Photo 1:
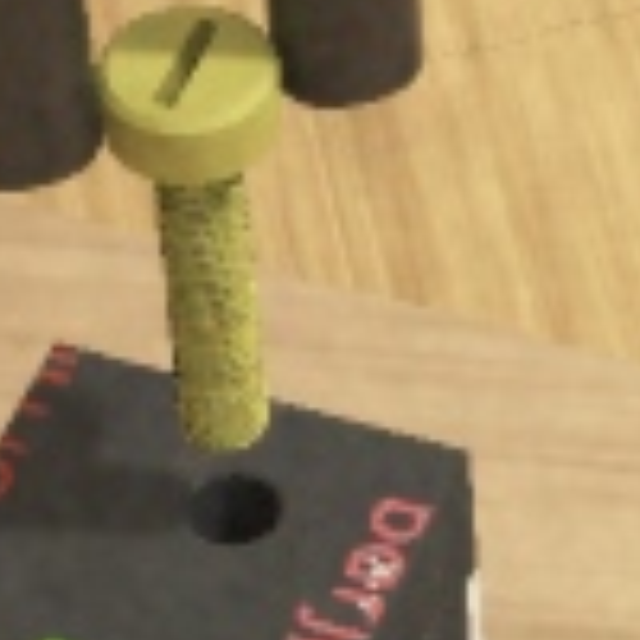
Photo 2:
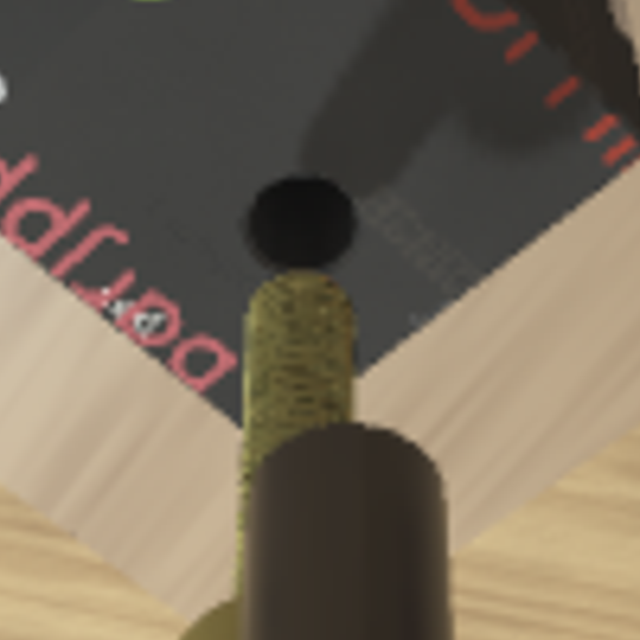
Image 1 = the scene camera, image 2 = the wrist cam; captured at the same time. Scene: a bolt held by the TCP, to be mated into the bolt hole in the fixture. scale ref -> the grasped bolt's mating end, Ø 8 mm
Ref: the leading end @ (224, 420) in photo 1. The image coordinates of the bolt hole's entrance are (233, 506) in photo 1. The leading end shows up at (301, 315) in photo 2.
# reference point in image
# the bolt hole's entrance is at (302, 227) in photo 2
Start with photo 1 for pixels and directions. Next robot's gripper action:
It's lined up and straight, so push it straight in.
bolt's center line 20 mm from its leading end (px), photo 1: (207, 266)
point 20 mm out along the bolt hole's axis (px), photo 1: (217, 356)
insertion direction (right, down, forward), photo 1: [0.07, 0.69, 0.72]
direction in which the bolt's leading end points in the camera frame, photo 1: [0.07, 0.69, 0.72]
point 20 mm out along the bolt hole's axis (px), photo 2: (300, 385)
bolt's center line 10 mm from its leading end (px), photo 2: (299, 398)
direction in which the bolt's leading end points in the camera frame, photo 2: [0.01, -0.72, 0.70]
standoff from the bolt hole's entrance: 11.5 mm
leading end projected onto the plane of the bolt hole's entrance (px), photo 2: (302, 227)
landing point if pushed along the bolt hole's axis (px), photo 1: (233, 506)
